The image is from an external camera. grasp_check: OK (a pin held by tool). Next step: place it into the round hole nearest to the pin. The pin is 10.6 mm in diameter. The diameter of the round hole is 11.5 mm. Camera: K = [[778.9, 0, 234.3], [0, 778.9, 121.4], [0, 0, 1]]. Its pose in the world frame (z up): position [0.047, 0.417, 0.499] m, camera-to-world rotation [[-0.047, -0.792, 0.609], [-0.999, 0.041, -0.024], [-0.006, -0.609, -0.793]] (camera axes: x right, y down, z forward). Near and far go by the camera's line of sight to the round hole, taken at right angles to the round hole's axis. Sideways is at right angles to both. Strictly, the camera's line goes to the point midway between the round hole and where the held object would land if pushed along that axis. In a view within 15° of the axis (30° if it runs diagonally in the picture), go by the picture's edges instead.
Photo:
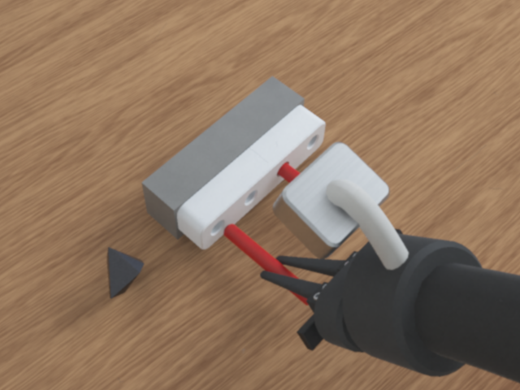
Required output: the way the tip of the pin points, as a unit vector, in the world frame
[0.73, 0.69, -0.01]
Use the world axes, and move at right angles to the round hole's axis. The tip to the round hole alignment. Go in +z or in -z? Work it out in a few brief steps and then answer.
Move down in the image ≈ 3.9 mm, along [-0.64, 0.68, -0.37]
Move away from the camera ≈ -6.4 mm, along [0.25, -0.27, -0.93]
z: 3.9 × -0.37 + -6.4 × -0.93 = 4.5 mm
Answer: +z
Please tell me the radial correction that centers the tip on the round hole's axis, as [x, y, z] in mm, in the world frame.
[-4.1, 4.4, 4.5]
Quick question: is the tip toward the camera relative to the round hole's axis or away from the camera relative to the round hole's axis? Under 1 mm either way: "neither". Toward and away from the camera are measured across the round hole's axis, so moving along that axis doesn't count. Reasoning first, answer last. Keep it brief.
Tip at (227, 228), round hole at (217, 227)
Gap along the axis ≈ 3.2 mm
Pushed straight in, it lands at (223, 225)
Its miss has a component of 3.3 px away from the camera
Scale that way ≈ 0.52 px/mm
Offset = 3.3 / 0.52 = 6.3 mm
Answer: Away
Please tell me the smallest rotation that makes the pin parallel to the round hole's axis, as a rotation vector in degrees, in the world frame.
[0, 0, 0]
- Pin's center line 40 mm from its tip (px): (269, 263)
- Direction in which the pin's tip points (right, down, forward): [-0.72, -0.54, 0.43]
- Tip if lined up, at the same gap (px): (221, 230)
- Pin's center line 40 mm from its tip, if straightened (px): (269, 263)
